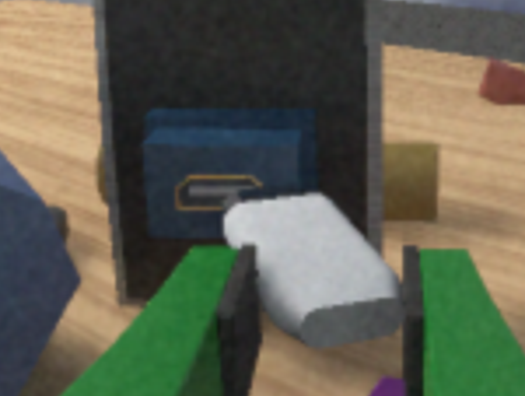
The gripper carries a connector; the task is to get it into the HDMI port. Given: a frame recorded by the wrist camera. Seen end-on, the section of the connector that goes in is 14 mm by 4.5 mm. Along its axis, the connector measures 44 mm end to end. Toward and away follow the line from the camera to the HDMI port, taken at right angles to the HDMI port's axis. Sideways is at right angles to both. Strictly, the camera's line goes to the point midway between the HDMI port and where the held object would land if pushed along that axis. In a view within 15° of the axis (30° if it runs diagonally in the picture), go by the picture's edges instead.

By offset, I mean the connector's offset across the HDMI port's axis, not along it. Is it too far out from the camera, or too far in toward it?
Too far in toward the camera, 3.2 mm.

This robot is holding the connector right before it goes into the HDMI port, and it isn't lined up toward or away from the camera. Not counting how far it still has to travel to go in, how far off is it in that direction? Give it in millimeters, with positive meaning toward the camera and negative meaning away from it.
+3.2 mm

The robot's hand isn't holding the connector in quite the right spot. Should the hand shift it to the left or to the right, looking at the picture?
It should shift it to the left.

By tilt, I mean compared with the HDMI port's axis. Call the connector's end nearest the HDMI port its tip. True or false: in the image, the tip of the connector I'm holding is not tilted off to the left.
False
